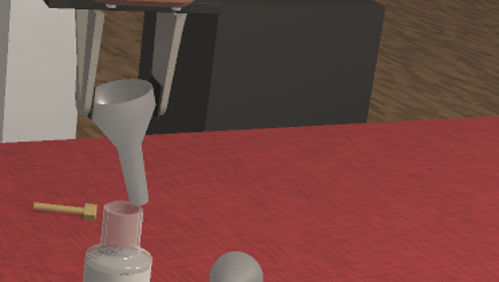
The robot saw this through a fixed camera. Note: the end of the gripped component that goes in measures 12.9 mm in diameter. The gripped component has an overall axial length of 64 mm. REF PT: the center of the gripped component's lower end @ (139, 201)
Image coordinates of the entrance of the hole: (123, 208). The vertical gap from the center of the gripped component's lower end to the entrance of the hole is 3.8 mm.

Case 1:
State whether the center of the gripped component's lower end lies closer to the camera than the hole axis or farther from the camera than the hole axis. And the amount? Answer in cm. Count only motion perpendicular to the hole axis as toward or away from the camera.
0.3 cm farther

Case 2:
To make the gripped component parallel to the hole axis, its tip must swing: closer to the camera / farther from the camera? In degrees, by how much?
5° closer

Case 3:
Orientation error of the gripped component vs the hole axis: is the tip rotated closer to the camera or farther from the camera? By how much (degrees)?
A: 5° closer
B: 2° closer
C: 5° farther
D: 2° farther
C

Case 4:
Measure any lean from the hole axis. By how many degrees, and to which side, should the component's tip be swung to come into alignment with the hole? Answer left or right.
15 degrees, left

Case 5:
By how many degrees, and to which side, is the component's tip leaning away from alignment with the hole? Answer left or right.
15 degrees, right

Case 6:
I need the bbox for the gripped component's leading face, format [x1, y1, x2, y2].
[130, 197, 148, 205]

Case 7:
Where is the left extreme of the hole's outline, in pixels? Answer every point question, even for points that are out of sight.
(107, 206)

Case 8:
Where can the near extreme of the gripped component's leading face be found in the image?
(139, 205)

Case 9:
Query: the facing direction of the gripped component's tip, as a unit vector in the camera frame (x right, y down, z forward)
[0.12, 0.89, 0.43]

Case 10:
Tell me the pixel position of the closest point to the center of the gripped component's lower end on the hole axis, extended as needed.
(124, 201)

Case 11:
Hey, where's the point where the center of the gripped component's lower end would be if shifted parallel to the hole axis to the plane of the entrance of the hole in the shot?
(138, 207)

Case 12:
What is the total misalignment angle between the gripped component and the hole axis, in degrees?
16
